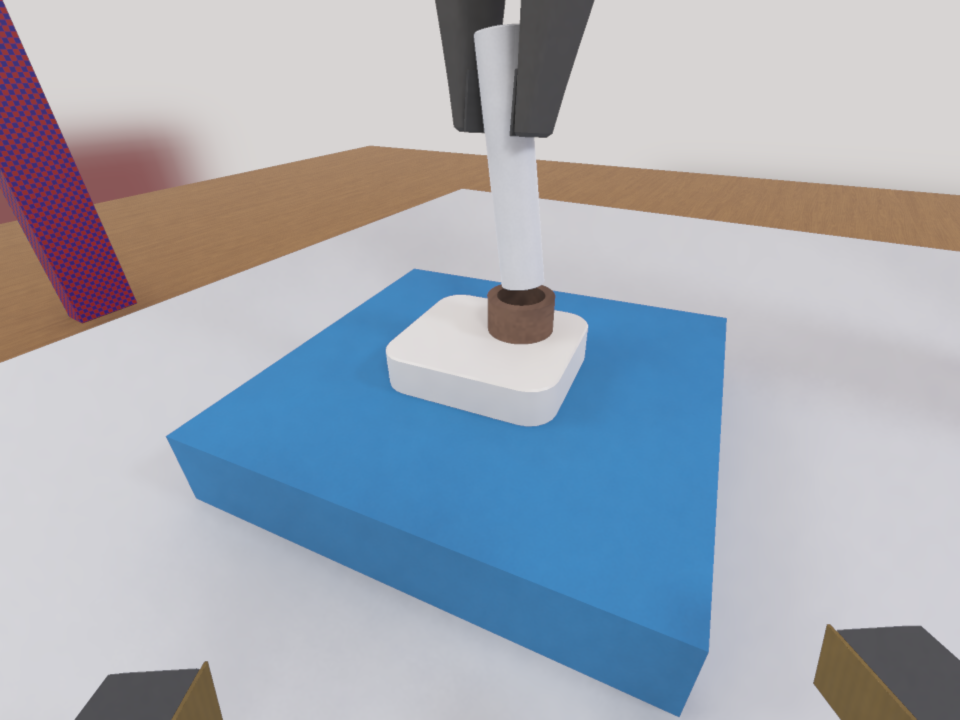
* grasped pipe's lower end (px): (522, 282)
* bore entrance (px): (521, 295)
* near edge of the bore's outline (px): (520, 305)
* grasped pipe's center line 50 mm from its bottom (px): (510, 140)
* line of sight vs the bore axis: 65°
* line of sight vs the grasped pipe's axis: 71°
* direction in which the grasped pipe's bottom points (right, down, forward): [0.13, 0.88, 0.45]
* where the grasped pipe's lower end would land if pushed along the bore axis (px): (522, 294)
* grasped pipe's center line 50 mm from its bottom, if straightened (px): (526, 140)
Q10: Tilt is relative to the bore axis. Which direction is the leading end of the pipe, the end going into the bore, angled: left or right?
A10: right
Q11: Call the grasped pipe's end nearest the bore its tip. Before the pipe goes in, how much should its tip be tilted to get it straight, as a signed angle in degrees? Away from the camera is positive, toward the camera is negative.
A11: +4°
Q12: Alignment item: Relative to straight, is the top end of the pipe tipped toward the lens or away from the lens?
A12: The top end is tipped 4° away from the lens.
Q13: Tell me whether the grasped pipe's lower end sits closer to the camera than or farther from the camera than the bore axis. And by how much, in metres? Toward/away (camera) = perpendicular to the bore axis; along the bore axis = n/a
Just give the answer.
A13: farther, 0.0007 m
